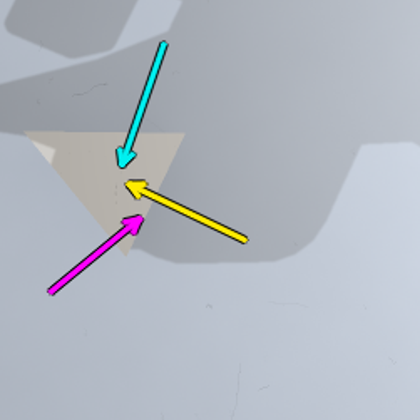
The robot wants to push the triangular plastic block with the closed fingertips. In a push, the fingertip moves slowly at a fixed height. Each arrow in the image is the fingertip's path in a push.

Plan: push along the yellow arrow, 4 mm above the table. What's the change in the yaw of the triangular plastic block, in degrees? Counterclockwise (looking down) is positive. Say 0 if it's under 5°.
0
